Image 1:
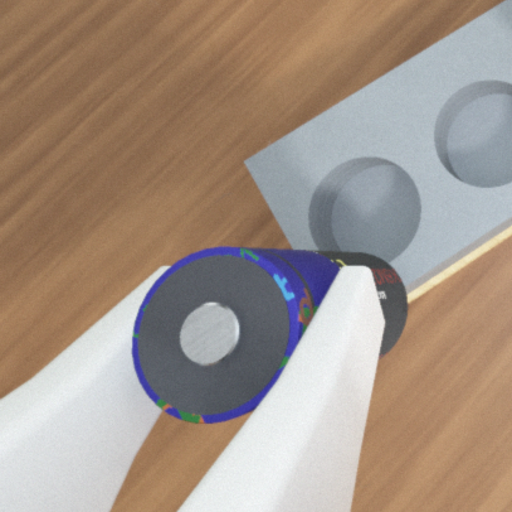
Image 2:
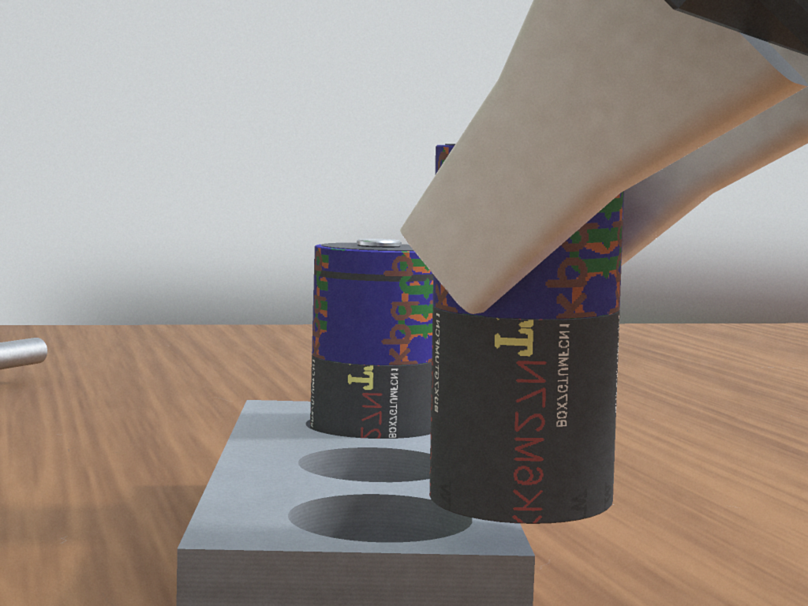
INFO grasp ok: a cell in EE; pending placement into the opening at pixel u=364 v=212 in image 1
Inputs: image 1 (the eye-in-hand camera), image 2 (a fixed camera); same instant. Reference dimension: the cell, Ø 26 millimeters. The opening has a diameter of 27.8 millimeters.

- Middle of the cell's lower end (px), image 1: [352, 309]
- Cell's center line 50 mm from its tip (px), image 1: [213, 333]
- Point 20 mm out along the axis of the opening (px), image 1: [330, 204]
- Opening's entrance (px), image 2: [380, 516]
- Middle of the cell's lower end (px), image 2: [520, 498]
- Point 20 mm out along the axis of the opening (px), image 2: [384, 385]
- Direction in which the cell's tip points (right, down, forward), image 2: [-0.02, 0.99, 0.13]
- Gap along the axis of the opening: 6.1 mm
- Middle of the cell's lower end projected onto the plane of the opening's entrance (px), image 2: [518, 540]
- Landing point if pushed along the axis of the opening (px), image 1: [362, 307]

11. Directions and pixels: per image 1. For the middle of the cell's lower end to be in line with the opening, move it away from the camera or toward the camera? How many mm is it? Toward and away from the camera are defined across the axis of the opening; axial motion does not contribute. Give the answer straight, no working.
Away, 1.5 mm

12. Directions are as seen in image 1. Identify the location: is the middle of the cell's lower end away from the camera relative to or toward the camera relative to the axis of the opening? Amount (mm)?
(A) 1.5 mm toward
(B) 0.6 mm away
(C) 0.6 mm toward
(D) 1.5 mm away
A

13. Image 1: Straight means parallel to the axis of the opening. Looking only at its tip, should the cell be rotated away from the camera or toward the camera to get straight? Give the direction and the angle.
Away from the camera, 2°

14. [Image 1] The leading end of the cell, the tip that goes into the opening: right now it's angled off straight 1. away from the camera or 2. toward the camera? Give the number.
2

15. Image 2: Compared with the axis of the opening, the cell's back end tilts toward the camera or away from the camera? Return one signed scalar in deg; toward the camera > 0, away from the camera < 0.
2

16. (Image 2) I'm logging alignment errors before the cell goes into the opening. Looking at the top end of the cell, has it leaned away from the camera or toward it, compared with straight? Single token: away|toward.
toward
